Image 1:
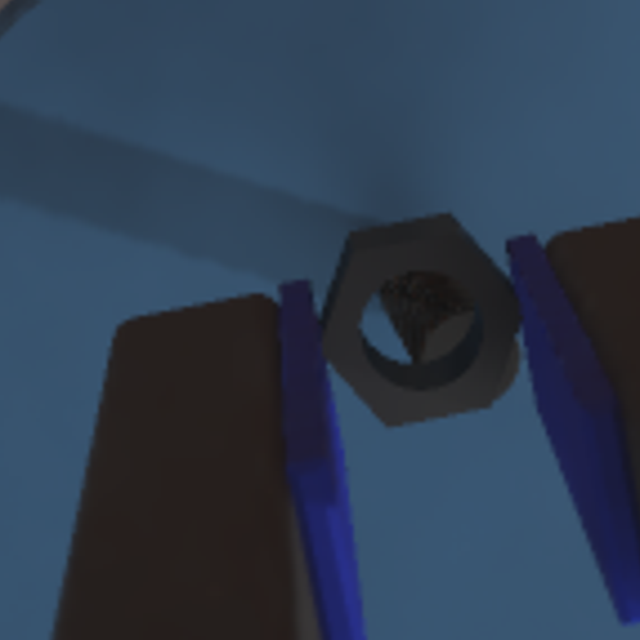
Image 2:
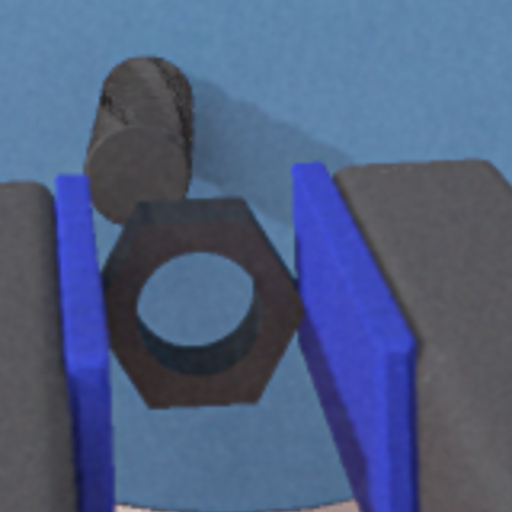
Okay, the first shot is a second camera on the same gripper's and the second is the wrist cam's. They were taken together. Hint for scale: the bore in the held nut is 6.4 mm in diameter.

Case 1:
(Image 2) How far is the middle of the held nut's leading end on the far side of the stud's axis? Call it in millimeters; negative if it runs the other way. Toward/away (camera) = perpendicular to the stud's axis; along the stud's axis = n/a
4.5
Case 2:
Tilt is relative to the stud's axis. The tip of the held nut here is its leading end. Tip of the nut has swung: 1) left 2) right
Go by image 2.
1
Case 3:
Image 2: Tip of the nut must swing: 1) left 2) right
2
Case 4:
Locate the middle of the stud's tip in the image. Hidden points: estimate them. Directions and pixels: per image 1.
[470, 359]
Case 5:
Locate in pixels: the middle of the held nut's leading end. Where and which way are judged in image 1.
[415, 305]
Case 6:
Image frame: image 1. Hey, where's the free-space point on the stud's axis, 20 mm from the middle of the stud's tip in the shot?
[540, 467]
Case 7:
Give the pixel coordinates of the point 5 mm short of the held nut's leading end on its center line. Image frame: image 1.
[422, 330]
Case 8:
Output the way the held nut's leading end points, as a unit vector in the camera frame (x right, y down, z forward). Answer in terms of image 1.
[-0.05, -0.08, 1.00]
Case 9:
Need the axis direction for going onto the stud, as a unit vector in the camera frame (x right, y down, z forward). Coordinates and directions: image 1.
[-0.13, -0.07, 0.99]
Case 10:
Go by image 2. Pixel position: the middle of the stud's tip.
[136, 176]
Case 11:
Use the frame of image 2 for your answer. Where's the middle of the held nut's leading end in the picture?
[192, 286]
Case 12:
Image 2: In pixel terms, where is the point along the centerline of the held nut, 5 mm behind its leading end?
[199, 314]
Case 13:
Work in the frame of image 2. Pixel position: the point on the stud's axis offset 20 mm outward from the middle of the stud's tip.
[122, 282]
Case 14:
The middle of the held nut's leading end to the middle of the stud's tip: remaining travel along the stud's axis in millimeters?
4.3 mm
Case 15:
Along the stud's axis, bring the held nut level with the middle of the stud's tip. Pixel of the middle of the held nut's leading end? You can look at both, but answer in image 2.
[193, 263]
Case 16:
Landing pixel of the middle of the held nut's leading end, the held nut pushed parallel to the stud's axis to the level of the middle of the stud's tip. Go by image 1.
[404, 287]
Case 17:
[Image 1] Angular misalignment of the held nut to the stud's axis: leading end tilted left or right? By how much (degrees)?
5° right
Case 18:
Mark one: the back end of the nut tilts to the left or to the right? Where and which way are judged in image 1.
left
